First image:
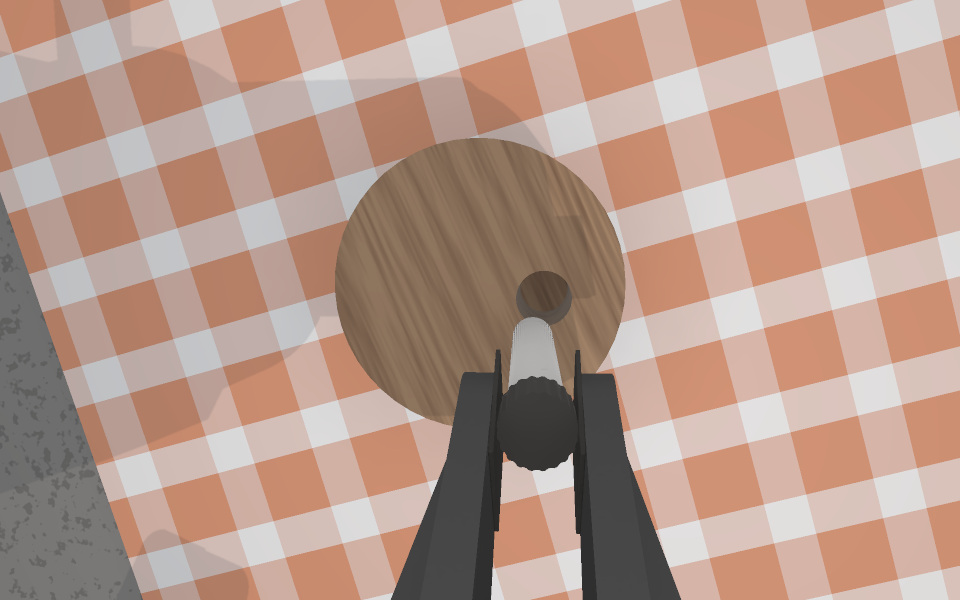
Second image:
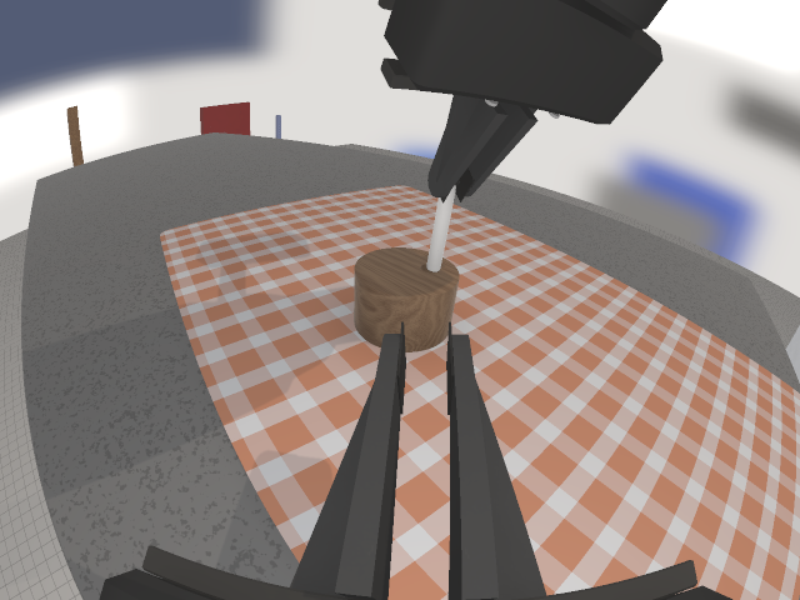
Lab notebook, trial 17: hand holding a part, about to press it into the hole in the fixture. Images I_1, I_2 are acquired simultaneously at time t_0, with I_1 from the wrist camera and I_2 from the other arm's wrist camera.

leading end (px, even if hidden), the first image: (532, 335)
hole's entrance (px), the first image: (543, 298)
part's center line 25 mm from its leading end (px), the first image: (534, 363)
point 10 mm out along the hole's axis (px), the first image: (543, 303)
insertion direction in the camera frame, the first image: [0.08, -0.11, 0.99]
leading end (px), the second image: (433, 268)
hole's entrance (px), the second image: (430, 268)
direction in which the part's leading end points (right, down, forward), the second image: [-0.12, 0.82, 0.56]
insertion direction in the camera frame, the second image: [-0.08, 0.84, 0.53]
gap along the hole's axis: 4.1 mm
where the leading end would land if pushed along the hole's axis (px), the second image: (432, 274)
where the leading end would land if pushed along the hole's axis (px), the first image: (532, 332)
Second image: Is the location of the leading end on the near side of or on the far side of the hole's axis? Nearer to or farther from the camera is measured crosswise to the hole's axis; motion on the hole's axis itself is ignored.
near side
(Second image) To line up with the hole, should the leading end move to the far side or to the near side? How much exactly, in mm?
7.8 mm to the far side
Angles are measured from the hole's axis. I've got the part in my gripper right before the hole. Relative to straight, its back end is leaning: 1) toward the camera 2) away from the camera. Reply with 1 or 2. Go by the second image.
1
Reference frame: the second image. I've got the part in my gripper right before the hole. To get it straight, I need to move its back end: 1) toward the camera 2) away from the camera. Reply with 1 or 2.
2
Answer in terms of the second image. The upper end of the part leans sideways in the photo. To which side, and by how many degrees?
Right, 2.7°
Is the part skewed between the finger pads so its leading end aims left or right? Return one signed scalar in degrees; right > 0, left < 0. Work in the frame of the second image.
-1.5
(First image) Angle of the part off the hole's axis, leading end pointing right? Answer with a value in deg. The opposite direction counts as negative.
-1.5
